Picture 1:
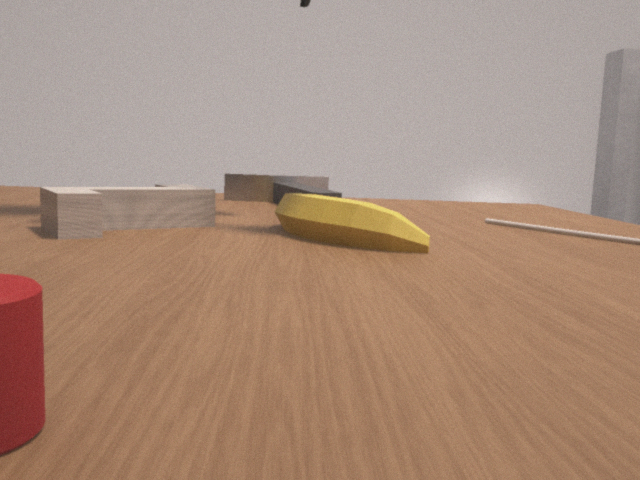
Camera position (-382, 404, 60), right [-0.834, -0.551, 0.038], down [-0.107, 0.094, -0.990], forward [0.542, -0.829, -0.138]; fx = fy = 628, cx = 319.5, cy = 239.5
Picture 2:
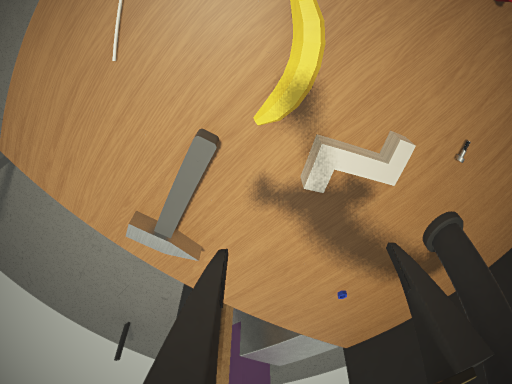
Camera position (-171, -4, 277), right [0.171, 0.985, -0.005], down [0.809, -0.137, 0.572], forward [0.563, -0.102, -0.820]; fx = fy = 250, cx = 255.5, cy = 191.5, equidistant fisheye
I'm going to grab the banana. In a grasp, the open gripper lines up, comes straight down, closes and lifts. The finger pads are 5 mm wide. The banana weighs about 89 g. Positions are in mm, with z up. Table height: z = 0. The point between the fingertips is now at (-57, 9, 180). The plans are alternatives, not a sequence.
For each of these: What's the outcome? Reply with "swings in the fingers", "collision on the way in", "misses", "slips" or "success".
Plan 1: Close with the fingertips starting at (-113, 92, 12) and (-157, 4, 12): success
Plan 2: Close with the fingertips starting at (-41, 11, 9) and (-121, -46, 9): slips
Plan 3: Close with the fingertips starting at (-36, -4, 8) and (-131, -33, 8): slips
